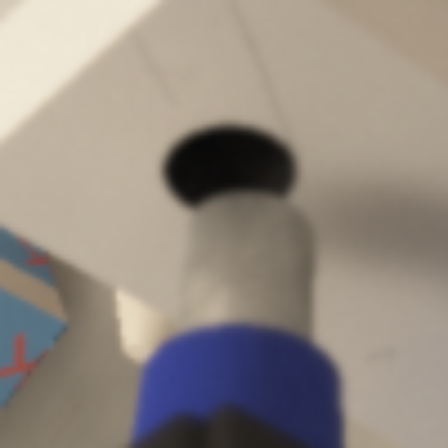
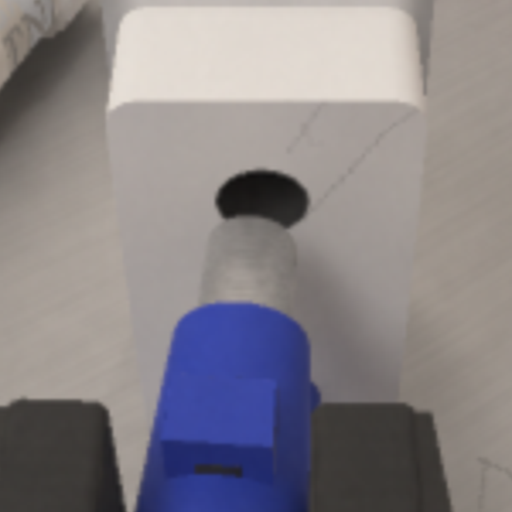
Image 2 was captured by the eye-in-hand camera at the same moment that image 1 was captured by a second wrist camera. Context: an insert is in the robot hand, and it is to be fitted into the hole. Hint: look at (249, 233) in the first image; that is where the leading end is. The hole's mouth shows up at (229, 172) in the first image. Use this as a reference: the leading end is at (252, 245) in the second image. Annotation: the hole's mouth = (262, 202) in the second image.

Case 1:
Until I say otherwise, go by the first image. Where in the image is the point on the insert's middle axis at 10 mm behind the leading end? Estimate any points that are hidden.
(242, 373)
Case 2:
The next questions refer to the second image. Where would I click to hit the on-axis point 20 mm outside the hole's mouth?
(259, 392)
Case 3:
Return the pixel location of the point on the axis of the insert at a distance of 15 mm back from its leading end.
(236, 387)
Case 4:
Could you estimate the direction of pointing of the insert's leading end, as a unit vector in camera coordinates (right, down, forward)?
[0.07, -0.65, 0.76]
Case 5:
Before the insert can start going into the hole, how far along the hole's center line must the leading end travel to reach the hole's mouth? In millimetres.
2.9 mm
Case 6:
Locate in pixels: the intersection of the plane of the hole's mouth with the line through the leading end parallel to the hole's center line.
(252, 220)
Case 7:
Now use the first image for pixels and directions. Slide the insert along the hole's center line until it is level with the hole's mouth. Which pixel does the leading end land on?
(249, 197)
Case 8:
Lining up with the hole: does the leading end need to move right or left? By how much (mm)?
1.2 mm left
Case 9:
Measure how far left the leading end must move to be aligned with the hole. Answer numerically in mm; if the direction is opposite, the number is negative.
+1.2
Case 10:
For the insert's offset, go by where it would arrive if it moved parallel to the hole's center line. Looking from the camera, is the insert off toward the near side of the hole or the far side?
Far side
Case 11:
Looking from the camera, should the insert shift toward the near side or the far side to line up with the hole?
Near side
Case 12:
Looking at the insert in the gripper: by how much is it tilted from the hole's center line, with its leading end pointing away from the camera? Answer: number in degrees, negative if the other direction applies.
-3
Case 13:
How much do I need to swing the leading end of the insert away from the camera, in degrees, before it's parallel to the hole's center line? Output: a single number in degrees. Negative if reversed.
+3
